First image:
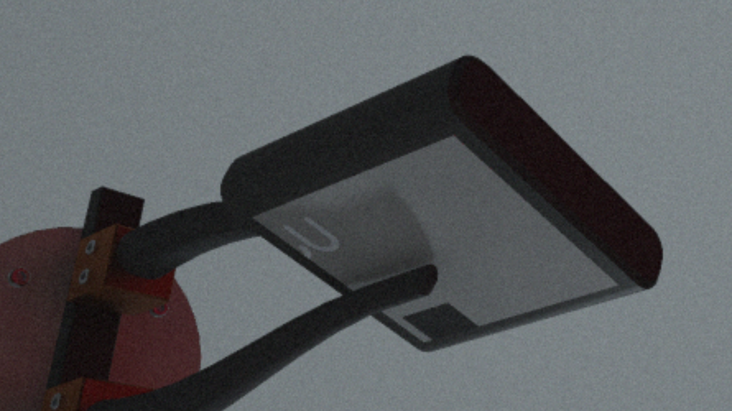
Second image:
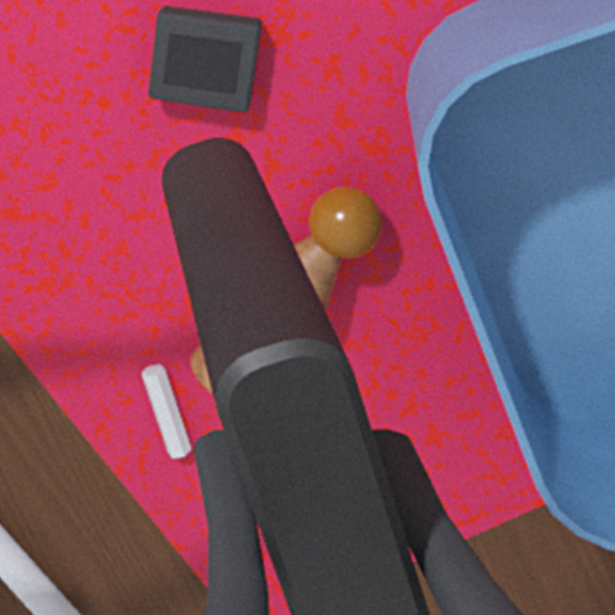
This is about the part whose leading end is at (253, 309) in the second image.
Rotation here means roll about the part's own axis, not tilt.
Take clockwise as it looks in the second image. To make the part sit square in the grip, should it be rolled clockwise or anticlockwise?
Clockwise
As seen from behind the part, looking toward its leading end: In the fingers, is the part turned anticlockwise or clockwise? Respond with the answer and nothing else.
Anticlockwise
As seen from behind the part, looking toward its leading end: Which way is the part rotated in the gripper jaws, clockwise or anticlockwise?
Anticlockwise
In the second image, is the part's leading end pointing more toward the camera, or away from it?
Away
